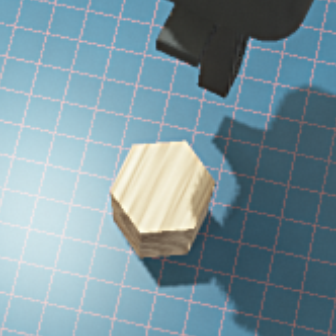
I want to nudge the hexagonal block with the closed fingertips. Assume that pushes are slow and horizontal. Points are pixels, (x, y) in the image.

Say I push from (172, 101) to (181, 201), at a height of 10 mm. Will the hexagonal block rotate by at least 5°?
Yes.
